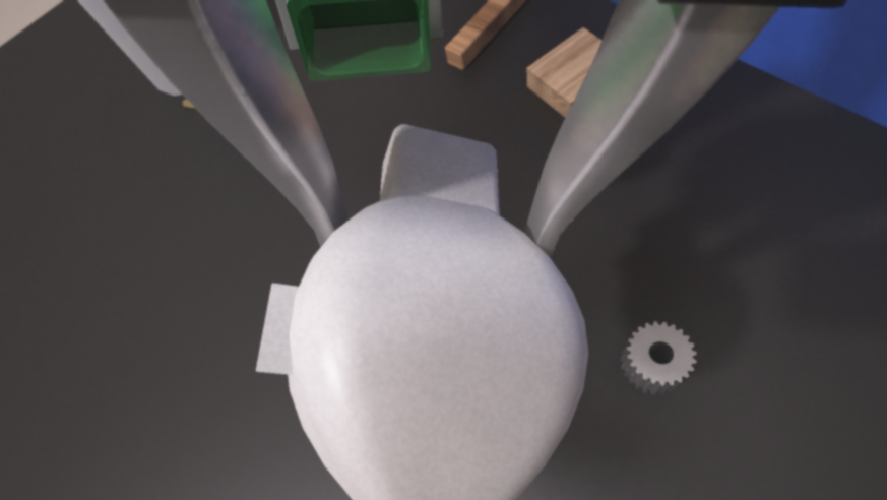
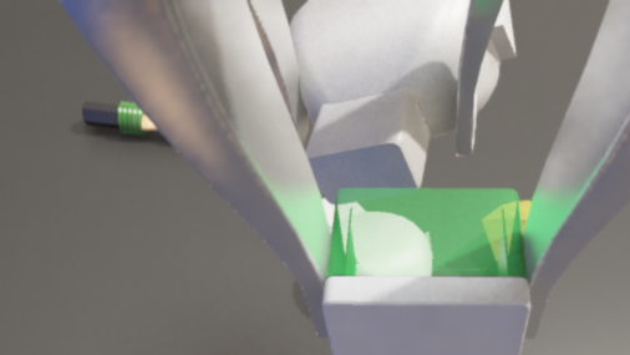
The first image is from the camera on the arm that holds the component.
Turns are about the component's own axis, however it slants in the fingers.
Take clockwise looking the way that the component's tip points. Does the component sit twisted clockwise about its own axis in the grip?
Yes
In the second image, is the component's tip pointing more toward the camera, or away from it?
Toward
